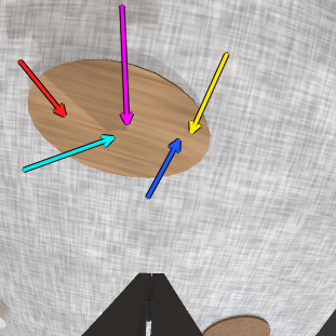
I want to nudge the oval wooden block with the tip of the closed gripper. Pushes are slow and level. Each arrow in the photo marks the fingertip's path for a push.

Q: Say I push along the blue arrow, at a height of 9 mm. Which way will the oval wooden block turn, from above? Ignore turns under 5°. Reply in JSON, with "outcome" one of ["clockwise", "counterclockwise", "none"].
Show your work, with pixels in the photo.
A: The push goes from (148, 196) to (178, 141).
In the photo, it goes mostly up.
The center of mass is at (116, 118).
The push's line passes right of the center of mass.
Pushing up, right of the center of mass, turns it counterclockwise.
Answer: {"outcome": "counterclockwise"}
